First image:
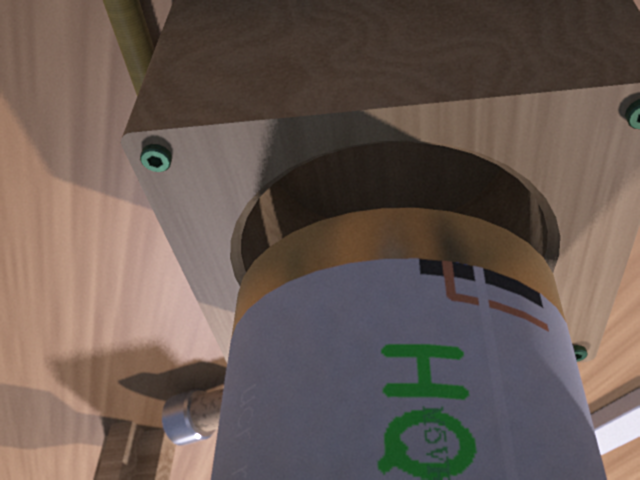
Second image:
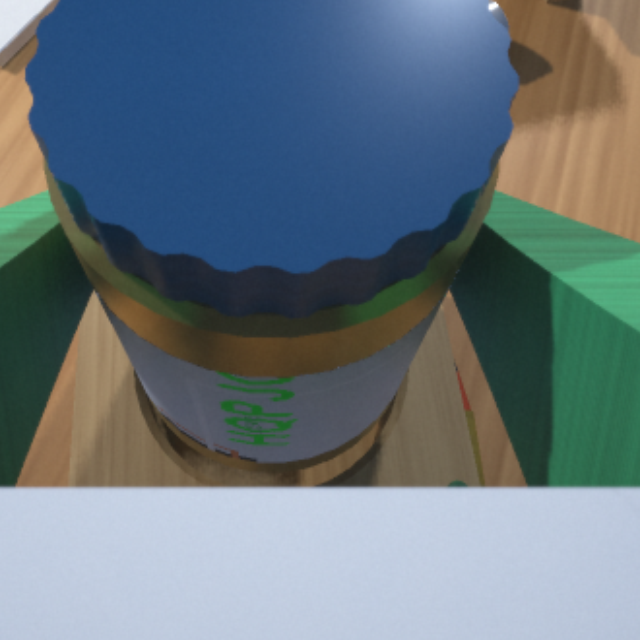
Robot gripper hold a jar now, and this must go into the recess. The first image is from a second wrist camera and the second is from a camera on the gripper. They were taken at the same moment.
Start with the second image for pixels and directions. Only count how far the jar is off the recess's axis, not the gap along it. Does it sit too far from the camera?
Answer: Yes.
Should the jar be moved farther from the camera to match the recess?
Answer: No
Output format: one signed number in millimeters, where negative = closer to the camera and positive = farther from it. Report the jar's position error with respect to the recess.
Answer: 1
